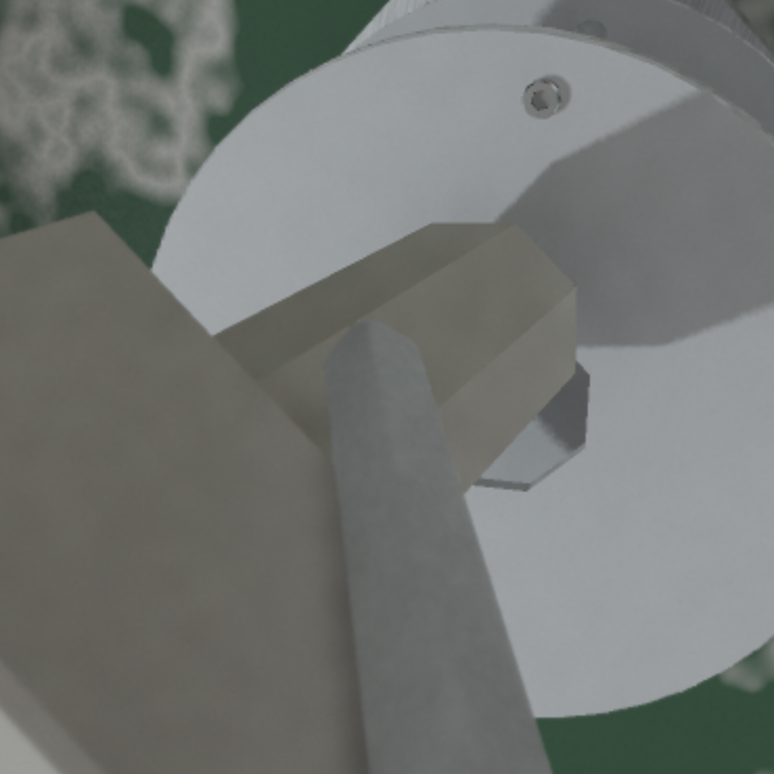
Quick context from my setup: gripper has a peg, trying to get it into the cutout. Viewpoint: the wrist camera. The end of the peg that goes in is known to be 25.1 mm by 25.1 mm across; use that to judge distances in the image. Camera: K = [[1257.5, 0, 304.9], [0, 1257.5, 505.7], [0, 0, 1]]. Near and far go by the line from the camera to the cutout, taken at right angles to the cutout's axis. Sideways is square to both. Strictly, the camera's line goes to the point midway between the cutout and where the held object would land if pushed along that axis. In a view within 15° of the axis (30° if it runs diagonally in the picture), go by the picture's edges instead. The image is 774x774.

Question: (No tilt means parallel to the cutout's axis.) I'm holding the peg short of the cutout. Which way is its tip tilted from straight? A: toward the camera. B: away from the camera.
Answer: B

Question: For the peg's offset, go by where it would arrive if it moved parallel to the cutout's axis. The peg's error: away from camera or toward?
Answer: Toward the camera.

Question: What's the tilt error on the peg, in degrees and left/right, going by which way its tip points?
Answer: 8.7° right

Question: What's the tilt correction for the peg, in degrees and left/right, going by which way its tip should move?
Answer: 8.7° left

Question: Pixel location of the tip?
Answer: [475, 325]

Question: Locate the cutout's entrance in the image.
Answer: [491, 403]

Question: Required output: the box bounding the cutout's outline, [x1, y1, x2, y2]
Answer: [398, 311, 589, 490]

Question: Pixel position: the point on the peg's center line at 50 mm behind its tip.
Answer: [298, 462]

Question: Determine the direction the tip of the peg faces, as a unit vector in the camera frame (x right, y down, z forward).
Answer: [0.43, -0.37, 0.82]

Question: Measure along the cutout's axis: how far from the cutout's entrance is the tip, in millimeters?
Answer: 14.1 mm

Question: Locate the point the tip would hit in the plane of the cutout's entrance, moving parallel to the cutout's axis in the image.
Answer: [497, 287]
